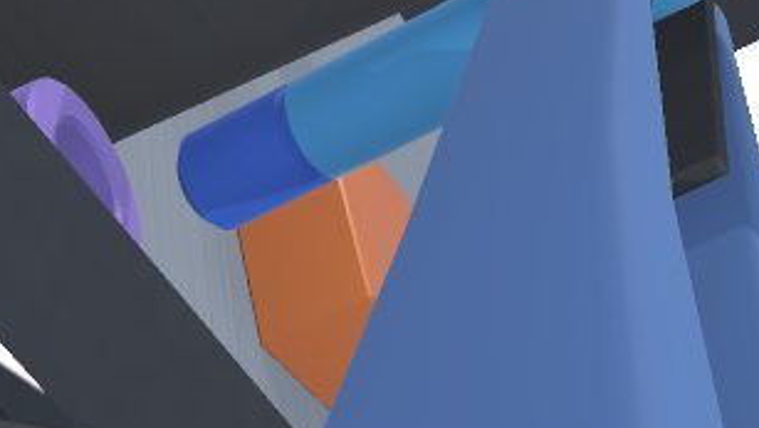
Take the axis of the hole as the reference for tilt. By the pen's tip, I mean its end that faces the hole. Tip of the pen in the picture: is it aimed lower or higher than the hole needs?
lower
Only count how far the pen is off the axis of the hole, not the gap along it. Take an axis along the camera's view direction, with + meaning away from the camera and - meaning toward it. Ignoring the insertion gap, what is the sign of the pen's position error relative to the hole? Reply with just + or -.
+
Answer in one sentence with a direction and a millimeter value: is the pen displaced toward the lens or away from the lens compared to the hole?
It is displaced 6 mm away from the lens.
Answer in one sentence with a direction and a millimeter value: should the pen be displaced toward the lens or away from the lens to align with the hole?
It should be displaced 6 mm toward the lens.
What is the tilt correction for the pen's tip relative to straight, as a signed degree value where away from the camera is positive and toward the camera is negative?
-13°
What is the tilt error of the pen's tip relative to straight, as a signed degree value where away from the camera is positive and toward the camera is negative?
+13°
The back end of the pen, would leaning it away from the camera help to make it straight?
Yes
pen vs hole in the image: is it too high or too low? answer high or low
low
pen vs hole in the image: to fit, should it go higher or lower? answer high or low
high
